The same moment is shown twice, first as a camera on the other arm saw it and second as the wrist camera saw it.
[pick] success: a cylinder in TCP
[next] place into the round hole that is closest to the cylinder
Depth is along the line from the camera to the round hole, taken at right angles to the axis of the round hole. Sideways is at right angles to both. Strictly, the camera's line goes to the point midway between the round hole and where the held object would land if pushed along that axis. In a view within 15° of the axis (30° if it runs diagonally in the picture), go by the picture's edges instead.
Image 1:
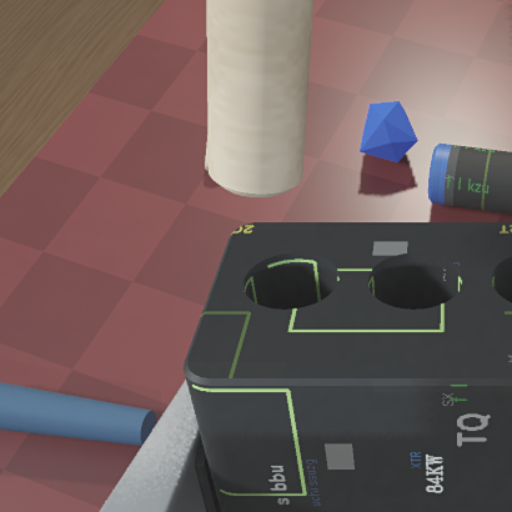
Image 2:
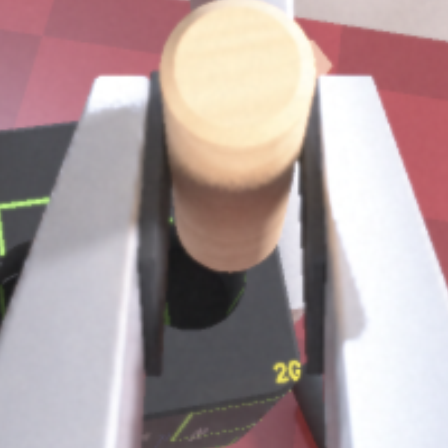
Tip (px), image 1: x=255, y=179
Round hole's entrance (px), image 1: x=291, y=279
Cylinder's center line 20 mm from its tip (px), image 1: x=259, y=38
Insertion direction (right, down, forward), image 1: [0.00, 0.78, 0.63]
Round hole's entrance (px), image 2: x=190, y=273
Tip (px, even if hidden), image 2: x=229, y=219
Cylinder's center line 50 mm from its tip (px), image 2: x=235, y=106
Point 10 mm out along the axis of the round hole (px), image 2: x=200, y=253
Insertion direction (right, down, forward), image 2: [-0.17, 0.44, 0.88]
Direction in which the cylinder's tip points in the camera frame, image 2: [-0.03, 0.36, 0.93]
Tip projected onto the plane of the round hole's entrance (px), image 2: x=208, y=260
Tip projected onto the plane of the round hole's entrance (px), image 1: x=273, y=285

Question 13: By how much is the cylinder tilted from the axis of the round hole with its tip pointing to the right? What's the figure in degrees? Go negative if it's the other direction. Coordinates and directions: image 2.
5

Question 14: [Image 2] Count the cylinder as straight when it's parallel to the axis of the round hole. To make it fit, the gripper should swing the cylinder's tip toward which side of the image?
Left

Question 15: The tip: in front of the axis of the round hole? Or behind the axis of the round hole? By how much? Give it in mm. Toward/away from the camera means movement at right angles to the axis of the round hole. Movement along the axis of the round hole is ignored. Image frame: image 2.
Behind, 3 mm

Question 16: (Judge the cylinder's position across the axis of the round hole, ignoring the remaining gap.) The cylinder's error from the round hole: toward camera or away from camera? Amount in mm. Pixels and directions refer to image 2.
Away from camera, 3 mm.

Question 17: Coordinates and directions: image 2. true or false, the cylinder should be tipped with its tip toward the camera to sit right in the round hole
true

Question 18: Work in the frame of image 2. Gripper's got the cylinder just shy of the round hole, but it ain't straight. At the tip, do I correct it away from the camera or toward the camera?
Toward

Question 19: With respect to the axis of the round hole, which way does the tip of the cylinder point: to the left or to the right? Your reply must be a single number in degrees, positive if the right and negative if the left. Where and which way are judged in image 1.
-9

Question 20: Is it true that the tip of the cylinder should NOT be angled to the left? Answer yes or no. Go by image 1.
yes

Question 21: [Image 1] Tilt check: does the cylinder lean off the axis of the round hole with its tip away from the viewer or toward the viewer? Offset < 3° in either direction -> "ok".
ok

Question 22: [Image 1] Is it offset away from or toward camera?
Toward

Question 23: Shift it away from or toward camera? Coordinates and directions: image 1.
Away
